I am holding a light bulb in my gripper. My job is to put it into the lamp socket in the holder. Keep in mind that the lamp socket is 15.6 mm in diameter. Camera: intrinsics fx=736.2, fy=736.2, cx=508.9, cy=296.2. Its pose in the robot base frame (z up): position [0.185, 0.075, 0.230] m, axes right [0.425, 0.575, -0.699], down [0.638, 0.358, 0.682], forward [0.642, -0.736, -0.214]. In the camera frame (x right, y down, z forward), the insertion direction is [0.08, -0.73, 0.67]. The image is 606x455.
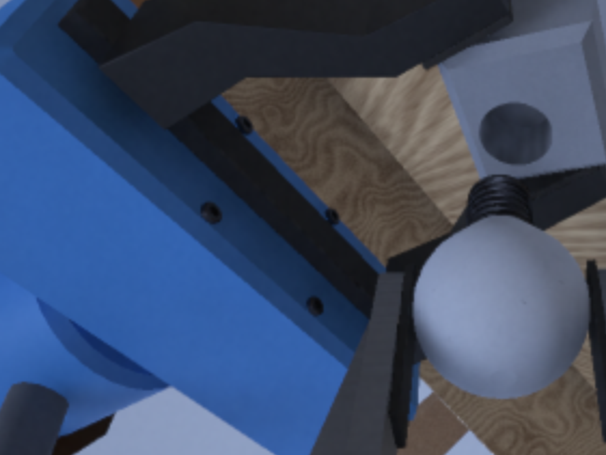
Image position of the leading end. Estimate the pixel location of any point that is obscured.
[499, 199]
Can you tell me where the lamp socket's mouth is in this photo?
[515, 134]
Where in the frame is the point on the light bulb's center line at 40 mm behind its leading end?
[502, 340]
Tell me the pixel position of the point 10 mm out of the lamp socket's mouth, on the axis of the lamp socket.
[512, 164]
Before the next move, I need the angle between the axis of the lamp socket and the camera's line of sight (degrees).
35°
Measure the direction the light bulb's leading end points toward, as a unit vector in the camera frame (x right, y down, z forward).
[-0.02, -0.71, 0.70]
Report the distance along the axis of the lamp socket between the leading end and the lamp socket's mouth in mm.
8 mm
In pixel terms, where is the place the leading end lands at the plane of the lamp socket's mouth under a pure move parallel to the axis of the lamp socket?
[502, 176]
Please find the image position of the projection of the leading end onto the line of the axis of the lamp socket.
[512, 157]
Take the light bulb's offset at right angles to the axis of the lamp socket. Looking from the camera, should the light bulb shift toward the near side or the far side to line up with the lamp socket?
Near side
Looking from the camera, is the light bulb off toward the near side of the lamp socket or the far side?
Far side
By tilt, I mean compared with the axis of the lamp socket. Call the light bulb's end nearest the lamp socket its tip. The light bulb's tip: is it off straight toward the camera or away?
Away, by 3°.
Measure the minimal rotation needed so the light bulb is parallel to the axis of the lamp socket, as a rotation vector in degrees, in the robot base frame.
[7, 0, 0]
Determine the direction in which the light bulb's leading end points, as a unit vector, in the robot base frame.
[-0.01, -0.79, -0.62]
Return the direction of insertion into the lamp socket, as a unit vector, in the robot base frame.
[0.00, -0.71, -0.70]
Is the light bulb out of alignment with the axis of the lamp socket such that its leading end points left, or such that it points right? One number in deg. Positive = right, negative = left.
-6
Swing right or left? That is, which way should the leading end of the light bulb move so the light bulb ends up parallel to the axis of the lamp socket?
right
